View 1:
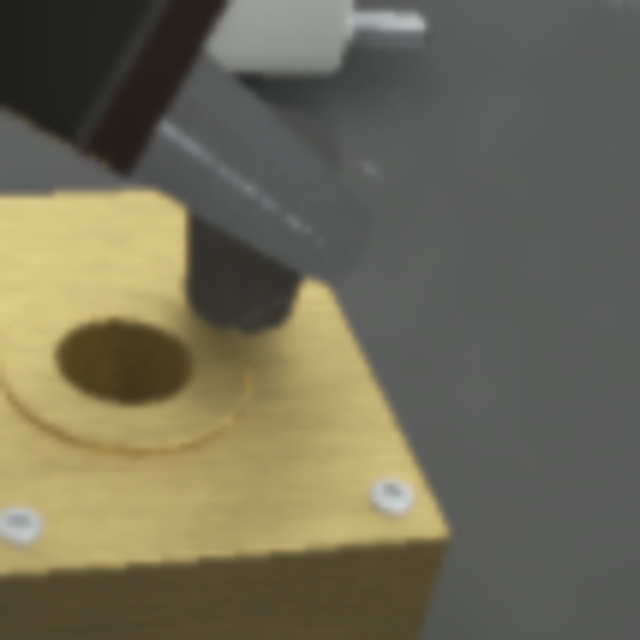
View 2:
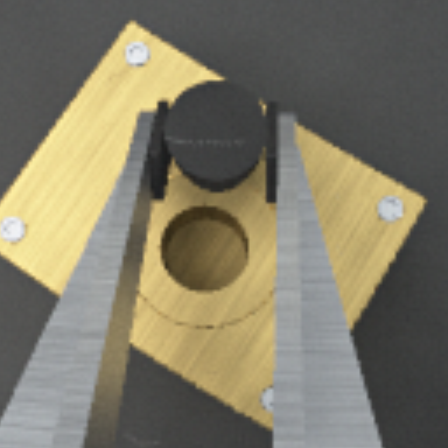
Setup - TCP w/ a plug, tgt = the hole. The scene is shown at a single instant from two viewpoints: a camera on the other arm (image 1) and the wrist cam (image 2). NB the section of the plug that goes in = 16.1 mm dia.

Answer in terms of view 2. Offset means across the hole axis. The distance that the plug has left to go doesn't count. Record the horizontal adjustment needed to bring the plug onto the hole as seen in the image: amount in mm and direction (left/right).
2 mm left
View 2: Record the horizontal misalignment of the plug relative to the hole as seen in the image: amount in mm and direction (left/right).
2 mm right
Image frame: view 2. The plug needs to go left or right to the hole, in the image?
Left
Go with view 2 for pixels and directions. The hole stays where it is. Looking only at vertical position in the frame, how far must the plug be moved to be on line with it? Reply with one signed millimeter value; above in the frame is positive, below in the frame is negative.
-17 mm
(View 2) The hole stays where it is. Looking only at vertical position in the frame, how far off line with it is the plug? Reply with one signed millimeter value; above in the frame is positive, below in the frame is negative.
+17 mm
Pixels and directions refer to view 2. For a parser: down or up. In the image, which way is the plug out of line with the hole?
up
